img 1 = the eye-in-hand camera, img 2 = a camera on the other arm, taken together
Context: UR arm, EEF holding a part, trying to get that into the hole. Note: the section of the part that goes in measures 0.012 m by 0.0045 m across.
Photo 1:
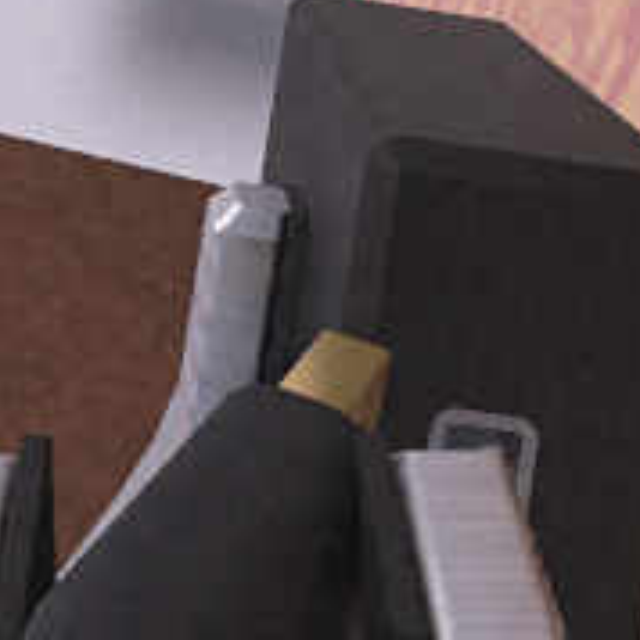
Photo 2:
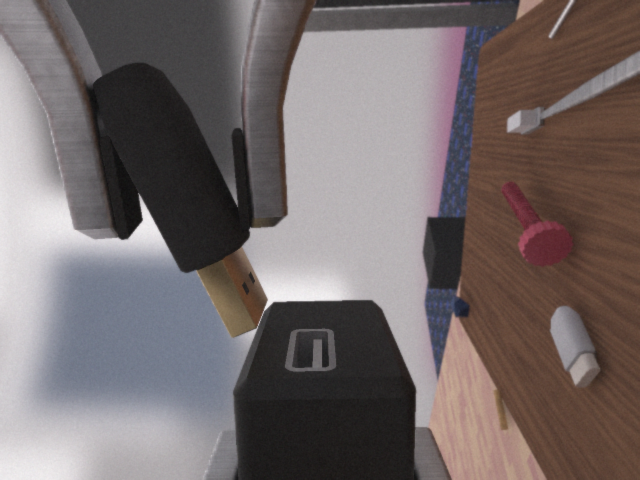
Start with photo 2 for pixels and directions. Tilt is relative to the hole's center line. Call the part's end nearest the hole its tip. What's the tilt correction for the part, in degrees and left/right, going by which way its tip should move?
23° left
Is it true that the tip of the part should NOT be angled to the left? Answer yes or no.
no
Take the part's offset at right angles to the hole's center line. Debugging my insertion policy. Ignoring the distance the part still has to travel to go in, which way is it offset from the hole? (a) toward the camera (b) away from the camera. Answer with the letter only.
b
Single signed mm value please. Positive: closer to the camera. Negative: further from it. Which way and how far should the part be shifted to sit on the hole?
7.1
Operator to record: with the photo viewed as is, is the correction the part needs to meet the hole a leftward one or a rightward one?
Rightward
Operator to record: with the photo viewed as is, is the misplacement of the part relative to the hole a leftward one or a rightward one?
Leftward
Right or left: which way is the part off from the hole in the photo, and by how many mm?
Left, 9.2 mm
